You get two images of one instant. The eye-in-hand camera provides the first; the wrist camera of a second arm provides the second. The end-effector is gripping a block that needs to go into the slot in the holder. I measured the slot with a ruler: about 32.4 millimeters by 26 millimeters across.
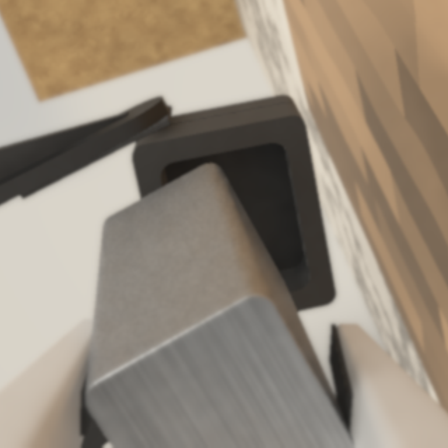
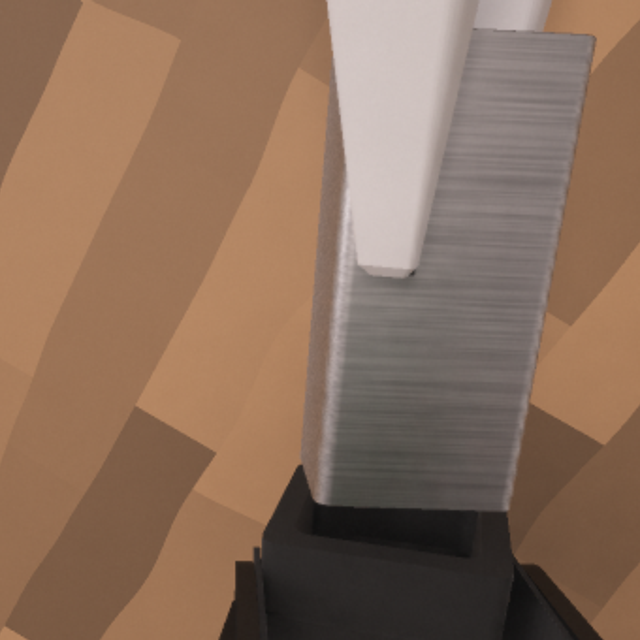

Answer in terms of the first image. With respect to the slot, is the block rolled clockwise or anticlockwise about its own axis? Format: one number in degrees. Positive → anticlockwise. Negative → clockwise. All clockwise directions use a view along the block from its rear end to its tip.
16.9
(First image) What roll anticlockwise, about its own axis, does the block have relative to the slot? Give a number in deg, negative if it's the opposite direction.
16.9
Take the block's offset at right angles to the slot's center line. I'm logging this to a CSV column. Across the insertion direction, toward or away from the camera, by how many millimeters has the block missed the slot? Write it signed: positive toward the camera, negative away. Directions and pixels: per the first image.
-2.1
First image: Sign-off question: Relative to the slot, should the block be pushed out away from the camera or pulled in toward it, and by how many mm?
In toward the camera, 2.1 mm
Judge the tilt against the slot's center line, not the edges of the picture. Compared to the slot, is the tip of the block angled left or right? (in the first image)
Left.
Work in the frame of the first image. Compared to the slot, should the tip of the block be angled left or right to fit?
Right.
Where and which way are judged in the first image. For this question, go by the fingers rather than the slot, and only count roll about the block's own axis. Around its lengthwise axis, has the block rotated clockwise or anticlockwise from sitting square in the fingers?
anticlockwise
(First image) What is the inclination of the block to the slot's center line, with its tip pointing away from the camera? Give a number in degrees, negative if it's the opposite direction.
0.1
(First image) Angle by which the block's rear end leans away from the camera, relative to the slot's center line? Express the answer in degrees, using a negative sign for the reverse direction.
-0.1
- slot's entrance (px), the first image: [237, 227]
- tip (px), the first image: [196, 257]
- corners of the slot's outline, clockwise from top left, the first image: [157, 165], [285, 139], [312, 287], [189, 313]
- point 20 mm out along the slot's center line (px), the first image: [240, 262]
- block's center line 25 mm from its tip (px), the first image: [206, 309]
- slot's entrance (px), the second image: [390, 512]
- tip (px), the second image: [397, 480]
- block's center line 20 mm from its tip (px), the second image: [411, 365]
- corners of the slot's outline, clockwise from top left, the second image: [317, 473], [480, 494], [483, 560], [291, 532]
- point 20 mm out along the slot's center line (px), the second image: [401, 411]
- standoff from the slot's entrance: 1.05 cm
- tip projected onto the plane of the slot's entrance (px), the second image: [391, 534]
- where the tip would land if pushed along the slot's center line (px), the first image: [197, 240]
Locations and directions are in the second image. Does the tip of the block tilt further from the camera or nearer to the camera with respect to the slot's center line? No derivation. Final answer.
nearer
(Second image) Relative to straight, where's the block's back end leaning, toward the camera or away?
It's leaning away from the camera.
